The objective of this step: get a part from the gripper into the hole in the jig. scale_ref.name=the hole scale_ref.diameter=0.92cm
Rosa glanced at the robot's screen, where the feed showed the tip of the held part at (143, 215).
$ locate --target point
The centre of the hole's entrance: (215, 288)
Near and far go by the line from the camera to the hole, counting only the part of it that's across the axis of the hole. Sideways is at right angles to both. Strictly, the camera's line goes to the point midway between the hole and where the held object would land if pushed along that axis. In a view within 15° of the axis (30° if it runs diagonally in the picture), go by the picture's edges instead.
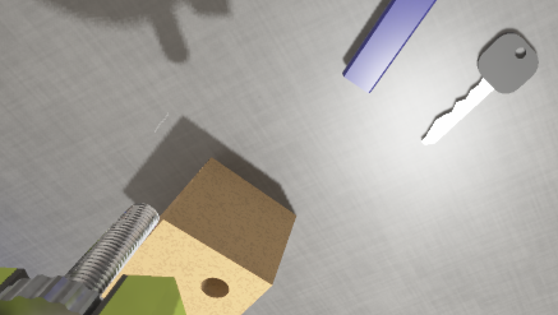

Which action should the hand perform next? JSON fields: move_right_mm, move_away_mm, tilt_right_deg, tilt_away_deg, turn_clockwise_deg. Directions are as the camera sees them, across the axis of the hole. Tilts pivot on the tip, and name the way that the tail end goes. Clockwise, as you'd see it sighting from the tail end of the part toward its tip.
{"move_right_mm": 27.7, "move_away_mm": 31.5, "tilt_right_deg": -1, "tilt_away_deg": 7, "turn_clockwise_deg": 0}
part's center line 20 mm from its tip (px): (106, 258)
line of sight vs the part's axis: 36 deg
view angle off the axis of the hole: 46 deg
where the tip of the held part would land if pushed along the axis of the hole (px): (171, 181)
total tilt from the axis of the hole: 7 deg
